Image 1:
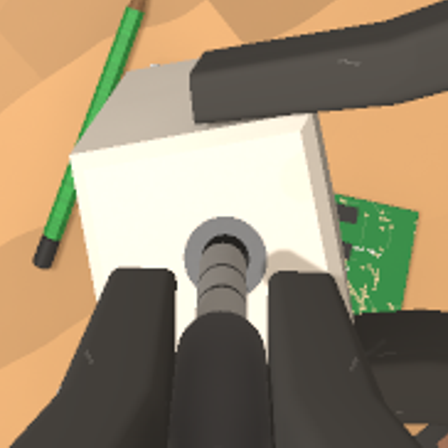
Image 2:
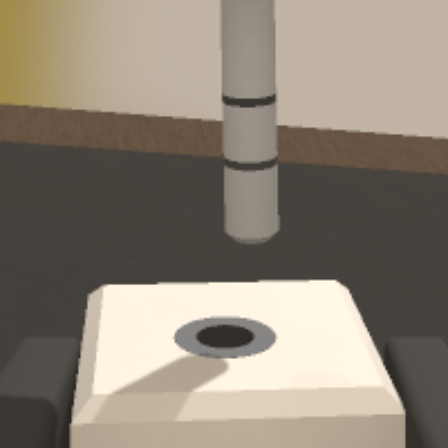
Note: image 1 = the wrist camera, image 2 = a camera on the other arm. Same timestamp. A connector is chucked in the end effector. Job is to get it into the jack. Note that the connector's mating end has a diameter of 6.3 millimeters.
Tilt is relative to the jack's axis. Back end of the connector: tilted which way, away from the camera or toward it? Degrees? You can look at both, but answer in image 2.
Toward the camera, 2.2°
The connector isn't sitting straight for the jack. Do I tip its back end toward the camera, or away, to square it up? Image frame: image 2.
Away
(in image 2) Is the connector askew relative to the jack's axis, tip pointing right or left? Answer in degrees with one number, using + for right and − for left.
1.4
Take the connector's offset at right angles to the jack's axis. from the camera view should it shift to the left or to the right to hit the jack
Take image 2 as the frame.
to the left
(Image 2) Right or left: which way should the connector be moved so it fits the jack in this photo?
left
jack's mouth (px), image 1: (225, 258)
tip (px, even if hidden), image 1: (222, 263)
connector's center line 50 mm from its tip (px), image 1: (219, 440)
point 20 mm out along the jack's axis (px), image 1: (218, 307)
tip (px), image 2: (251, 237)
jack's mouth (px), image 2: (225, 336)
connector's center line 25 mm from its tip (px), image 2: (247, 29)
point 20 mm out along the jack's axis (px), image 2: (225, 171)
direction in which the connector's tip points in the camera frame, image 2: [0.02, 1.00, 0.09]
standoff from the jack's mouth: 12.3 mm
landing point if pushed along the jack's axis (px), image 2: (251, 338)
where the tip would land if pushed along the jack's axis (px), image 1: (226, 236)
